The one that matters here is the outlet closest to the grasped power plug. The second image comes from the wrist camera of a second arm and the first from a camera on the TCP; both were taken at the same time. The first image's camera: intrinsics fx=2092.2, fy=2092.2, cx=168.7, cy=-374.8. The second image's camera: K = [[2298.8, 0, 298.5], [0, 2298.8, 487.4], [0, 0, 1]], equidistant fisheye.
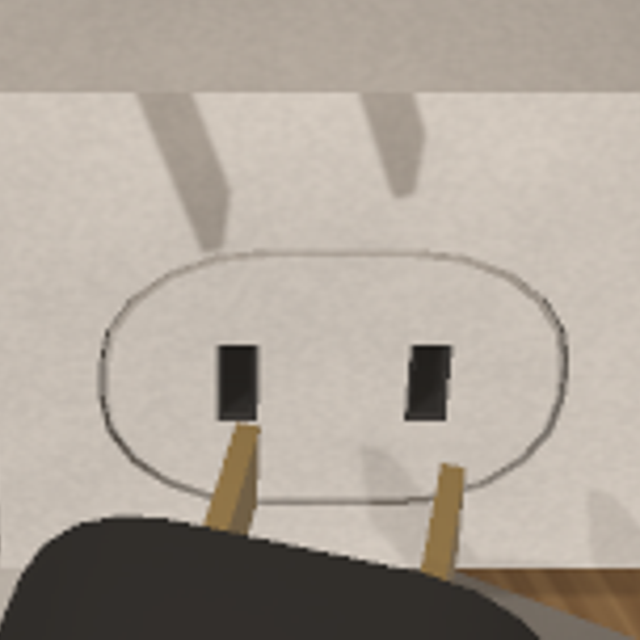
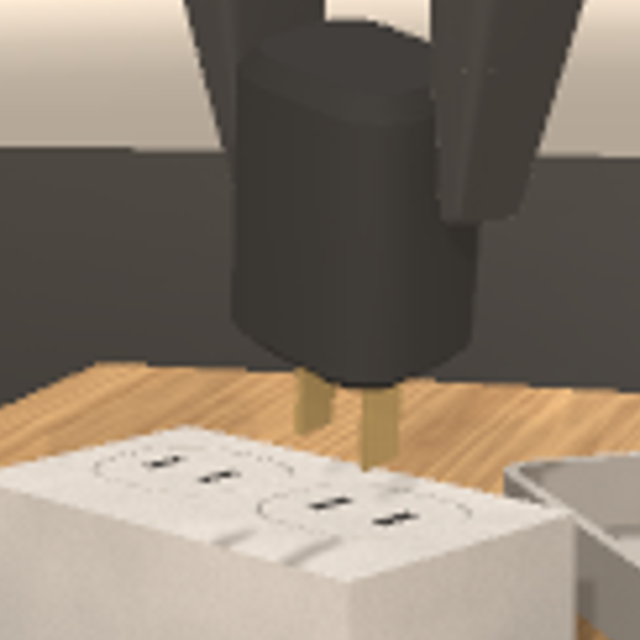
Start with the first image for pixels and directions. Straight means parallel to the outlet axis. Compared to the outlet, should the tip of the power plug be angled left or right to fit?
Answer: Left.
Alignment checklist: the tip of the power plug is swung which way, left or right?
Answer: right
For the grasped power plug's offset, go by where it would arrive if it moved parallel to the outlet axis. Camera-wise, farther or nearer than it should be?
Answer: Nearer
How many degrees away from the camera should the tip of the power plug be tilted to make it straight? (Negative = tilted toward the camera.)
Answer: -12°
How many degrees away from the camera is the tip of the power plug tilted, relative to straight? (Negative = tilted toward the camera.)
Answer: 12°
